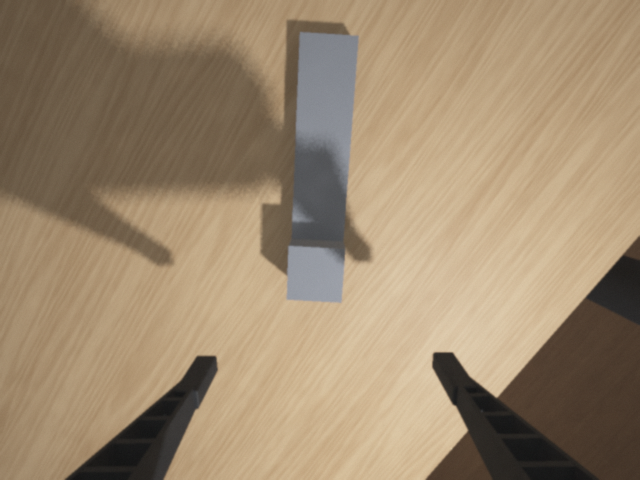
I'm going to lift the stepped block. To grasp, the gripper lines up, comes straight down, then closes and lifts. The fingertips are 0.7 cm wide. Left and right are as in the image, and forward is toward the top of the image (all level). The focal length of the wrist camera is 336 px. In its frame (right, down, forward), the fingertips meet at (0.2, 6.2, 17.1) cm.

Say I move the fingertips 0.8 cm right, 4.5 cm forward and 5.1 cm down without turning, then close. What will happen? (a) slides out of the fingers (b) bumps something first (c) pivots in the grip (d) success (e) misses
d
